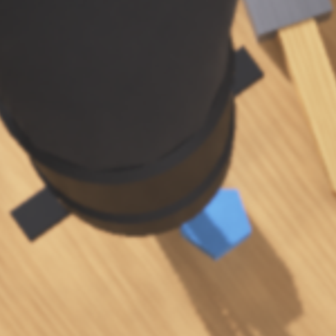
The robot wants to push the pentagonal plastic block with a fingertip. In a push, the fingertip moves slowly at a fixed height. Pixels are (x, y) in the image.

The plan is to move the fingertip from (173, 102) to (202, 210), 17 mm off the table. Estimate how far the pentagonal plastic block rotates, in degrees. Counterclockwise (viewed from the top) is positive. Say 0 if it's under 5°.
22
